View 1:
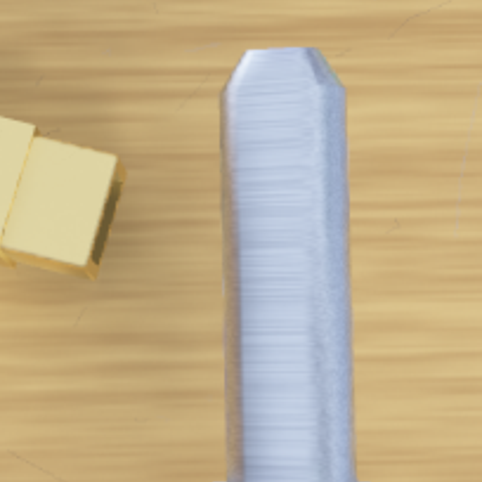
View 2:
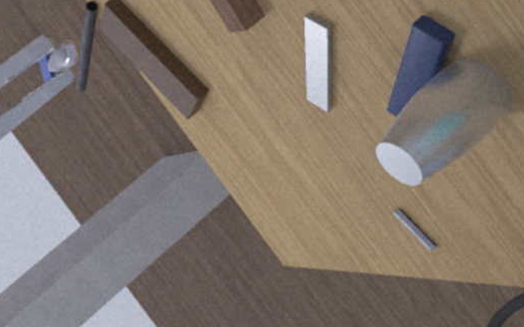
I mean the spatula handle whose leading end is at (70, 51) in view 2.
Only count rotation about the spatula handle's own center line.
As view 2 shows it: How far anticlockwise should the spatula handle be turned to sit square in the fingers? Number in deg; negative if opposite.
20.1
